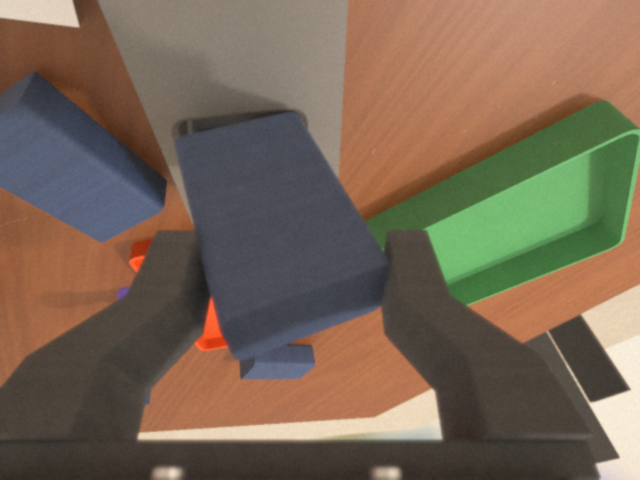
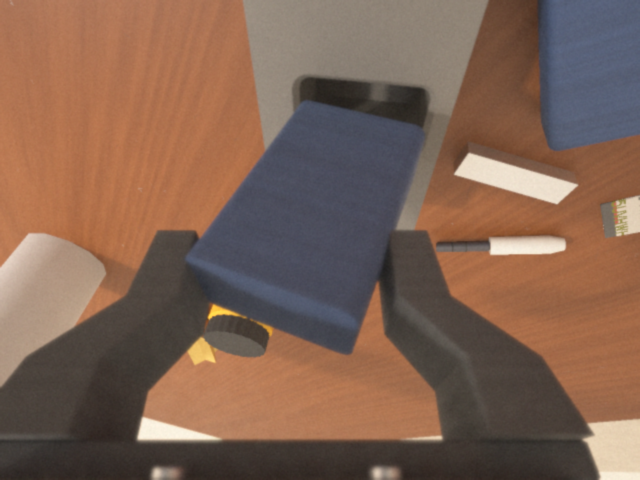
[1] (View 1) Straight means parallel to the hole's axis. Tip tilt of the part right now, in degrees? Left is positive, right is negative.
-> +12°
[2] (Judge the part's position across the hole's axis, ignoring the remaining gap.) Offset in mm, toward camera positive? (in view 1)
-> 4 mm
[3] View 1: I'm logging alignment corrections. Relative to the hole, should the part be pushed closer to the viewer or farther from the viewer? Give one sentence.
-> It should be pushed farther from the viewer.
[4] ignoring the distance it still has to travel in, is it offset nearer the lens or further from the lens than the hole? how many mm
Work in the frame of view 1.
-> nearer the lens, 4 mm
